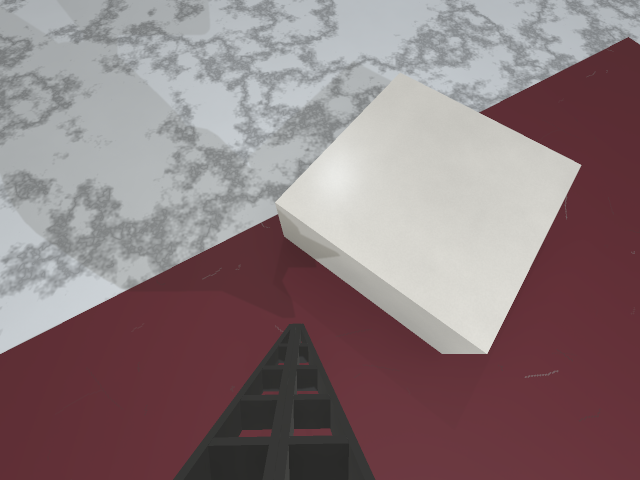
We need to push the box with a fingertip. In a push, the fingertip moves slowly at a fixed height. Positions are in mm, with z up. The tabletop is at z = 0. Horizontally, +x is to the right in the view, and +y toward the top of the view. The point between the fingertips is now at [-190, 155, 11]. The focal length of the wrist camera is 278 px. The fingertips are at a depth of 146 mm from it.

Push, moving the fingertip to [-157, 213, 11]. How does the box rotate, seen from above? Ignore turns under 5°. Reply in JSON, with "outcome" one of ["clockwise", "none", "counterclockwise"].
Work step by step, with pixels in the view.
The push goes from [296, 329] to [353, 230].
In the view, it goes mostly up.
The center of mass is at [419, 203]. Projected to the push's height, it's at [413, 212].
The push's line passes left of the center of mass.
Pushing up, left of the center of mass, turns it clockwise.
Answer: {"outcome": "clockwise"}
